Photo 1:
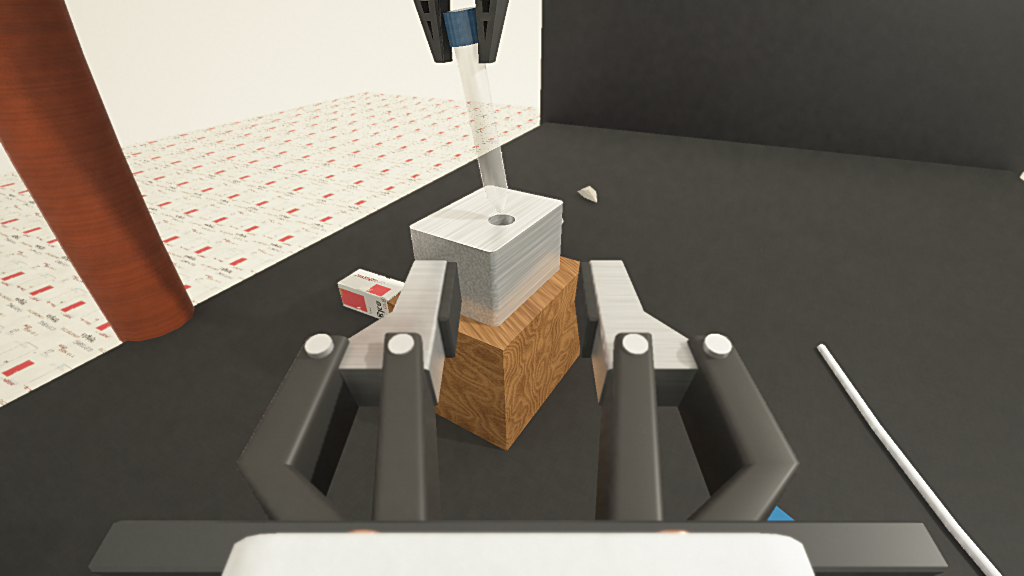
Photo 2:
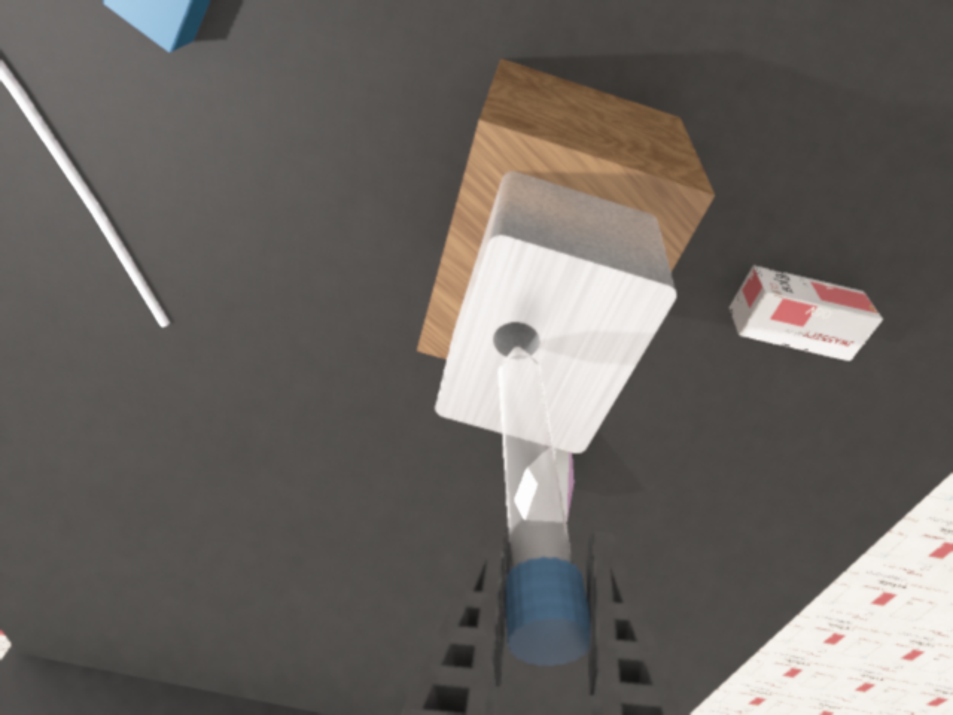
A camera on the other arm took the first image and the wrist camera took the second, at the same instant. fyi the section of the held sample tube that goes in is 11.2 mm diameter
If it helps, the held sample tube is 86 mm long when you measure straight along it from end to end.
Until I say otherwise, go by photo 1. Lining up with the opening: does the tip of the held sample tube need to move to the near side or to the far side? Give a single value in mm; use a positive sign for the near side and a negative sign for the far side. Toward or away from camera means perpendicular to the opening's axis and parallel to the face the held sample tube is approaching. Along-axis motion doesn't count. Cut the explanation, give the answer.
0.7

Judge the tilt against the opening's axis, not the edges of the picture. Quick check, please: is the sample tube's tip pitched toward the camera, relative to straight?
No

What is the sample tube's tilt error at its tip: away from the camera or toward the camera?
The tip is off by 3° away from the camera.

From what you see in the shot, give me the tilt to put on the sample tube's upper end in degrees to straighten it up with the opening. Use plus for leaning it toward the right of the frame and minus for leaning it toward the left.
8°

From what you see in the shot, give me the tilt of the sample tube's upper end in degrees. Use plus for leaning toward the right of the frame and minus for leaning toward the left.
-8°
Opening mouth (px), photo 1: (501, 219)
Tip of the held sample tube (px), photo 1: (500, 211)
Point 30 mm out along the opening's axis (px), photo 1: (499, 159)
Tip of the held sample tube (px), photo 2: (517, 351)
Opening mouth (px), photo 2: (516, 341)
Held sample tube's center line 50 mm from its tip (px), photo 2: (532, 481)
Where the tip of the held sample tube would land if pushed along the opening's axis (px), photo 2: (518, 342)
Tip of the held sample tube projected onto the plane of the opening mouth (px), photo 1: (500, 219)
